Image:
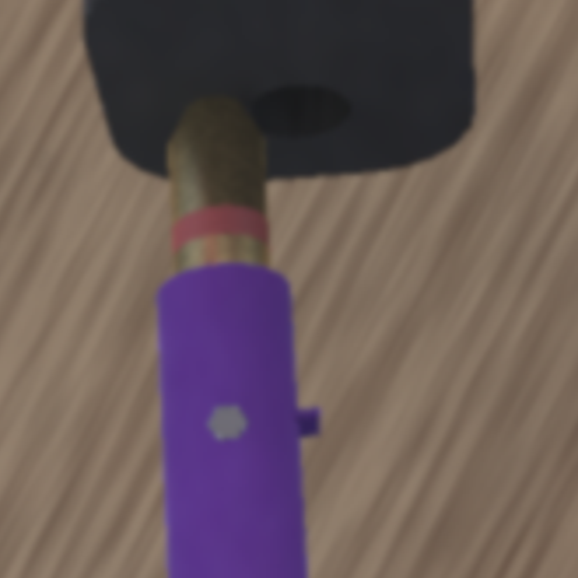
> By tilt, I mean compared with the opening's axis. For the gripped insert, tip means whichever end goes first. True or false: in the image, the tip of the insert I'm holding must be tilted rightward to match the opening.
True
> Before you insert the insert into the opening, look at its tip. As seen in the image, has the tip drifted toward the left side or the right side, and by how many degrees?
The left side, 2 degrees
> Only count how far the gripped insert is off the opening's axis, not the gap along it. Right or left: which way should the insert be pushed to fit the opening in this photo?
It should be pushed to the right.
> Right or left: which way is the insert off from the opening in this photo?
It's off to the left.
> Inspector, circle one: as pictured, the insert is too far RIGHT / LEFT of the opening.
Left
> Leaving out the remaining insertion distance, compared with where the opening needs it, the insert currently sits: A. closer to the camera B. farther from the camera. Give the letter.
A
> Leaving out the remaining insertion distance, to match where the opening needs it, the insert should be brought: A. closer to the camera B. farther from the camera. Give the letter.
B
